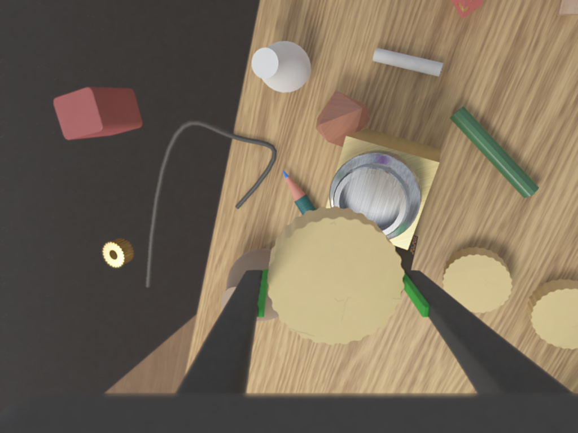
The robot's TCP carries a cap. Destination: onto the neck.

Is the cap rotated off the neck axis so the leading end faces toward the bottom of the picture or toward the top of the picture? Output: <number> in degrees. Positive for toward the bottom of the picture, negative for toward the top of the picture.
2

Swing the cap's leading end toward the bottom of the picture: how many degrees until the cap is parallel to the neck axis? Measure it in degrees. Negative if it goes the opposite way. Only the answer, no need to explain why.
-2

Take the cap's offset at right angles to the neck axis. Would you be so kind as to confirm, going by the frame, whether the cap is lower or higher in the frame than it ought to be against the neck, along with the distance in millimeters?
Lower, 5.2 mm

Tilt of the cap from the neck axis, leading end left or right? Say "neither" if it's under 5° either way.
left

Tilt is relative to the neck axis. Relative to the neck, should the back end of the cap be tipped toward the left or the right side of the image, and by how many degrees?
Toward the left side, 21 degrees

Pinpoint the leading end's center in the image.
[330, 266]

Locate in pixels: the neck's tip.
[368, 204]

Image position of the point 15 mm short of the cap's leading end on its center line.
[334, 279]

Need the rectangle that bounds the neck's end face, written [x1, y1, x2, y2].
[334, 168, 405, 238]

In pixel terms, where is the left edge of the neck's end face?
[334, 201]

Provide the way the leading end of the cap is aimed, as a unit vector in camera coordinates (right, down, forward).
[0.00, -0.24, 0.97]

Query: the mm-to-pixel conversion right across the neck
1.6

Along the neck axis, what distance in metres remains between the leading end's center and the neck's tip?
0.0937 m

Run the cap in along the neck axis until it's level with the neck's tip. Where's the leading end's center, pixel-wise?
[368, 212]

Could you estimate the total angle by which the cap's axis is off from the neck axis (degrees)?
21°
